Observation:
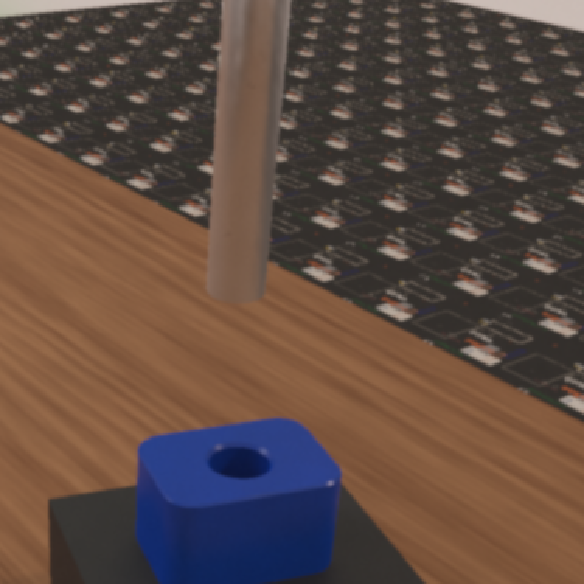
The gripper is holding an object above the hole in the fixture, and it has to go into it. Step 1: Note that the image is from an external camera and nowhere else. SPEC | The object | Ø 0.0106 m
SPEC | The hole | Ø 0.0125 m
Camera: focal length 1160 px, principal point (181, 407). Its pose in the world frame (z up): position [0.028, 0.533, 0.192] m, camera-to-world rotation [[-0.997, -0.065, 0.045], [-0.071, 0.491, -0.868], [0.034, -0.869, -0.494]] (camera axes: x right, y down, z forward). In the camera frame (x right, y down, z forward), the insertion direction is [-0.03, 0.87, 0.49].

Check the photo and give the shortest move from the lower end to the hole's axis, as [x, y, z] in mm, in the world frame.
[-2.9, -7.6, 0.0]
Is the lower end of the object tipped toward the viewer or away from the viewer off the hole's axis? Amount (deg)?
4° away
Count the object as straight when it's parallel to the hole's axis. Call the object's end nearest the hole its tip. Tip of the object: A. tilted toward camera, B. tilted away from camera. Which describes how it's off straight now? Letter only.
B
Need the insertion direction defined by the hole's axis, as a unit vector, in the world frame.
[0.00, 0.00, -1.00]
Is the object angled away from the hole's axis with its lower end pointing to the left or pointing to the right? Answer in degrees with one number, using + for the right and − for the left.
-1
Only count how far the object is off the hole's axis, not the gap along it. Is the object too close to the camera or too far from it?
Too close
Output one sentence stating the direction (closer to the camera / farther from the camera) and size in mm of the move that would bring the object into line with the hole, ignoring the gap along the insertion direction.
Move it 7.7 mm farther from the camera.
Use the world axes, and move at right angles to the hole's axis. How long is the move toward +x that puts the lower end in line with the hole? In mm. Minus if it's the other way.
-2.9
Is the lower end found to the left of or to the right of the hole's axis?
Left
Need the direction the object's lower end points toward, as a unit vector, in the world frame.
[0.01, -0.06, -1.00]
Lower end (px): (235, 289)
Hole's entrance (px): (239, 460)
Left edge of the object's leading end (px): (206, 287)
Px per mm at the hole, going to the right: 4.9
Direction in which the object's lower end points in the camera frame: [-0.04, 0.84, 0.55]
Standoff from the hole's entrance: 40.6 mm
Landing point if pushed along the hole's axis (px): (223, 479)
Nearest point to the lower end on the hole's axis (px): (252, 273)
